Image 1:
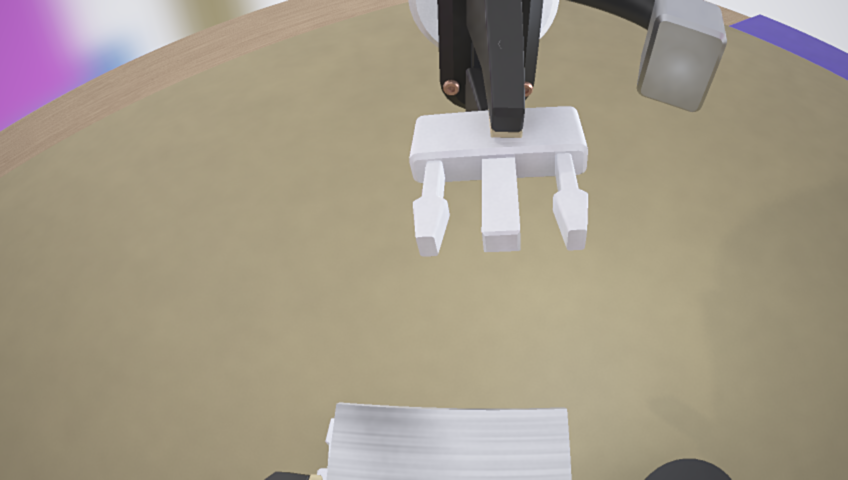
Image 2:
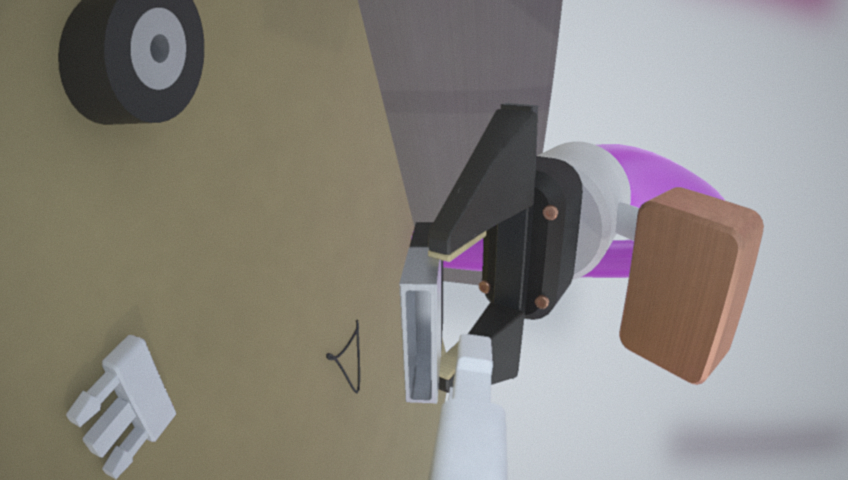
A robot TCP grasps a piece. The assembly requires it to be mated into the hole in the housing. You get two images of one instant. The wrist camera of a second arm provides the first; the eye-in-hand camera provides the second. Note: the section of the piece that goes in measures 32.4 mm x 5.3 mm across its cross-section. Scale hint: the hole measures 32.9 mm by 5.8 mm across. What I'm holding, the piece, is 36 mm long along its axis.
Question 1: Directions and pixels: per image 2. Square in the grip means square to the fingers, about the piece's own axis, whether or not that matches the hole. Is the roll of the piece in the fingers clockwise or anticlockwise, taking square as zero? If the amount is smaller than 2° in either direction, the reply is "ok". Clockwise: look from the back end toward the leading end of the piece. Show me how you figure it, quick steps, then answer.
Across its leading end, its midline runs from [447, 398] to [476, 403]
Square in the fingers, that would run from [447, 400] to [476, 401]
So it's rolled about 7° clockwise
Answer: Clockwise

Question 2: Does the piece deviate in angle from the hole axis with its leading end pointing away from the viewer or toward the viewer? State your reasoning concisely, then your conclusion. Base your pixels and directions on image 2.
Leading end at [462, 401]
10 mm back along its center line: [459, 438]
If it were straight, that would be at [461, 440]
The difference has a component of 1.3 px toward the viewer
At about 4.02 px/mm, that's 1.3 / 4.02 = 0.3 mm
Its back end leans asin(0.3 / 10) = 2° that way, so its leading end points away from the viewer
Answer: Away

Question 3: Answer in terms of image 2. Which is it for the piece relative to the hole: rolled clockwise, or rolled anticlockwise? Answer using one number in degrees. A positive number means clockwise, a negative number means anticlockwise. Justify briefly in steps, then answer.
Across its leading end, its midline runs from [447, 398] to [476, 403]
Matched to the hole, that would run from [447, 400] to [476, 401]
So it's rolled about 7° clockwise
Answer: +7

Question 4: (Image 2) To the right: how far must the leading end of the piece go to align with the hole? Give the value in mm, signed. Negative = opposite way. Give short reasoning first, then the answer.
Leading end at [462, 401], hole at [419, 349]
Gap along the axis ≈ 27.0 mm
Pushed straight in, it lands at [463, 323]
Its miss has a component of 41.4 px to the right
Scale that way ≈ 4.23 px/mm
Offset = 41.4 / 4.23 = 9.8 mm
Answer: -9.8

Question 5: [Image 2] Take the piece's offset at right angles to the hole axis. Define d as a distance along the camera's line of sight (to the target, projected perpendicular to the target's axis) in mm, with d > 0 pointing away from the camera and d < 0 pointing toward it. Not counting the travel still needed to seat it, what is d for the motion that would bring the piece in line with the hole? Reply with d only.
8.6

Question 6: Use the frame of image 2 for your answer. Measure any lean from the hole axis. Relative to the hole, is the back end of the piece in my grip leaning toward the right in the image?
No

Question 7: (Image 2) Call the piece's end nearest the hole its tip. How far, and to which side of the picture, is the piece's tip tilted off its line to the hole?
3° to the right
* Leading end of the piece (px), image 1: [501, 243]
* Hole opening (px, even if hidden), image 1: [451, 415]
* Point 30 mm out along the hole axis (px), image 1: [455, 263]
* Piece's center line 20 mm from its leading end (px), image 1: [499, 168]
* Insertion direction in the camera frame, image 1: [-0.05, 0.77, -0.63]
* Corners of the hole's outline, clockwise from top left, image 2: [405, 290], [430, 290], [431, 400], [409, 399]
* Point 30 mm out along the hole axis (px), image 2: [406, 439]
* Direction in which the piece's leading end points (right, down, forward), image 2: [0.12, -0.33, 0.94]
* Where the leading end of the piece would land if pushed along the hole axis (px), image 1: [508, 394]
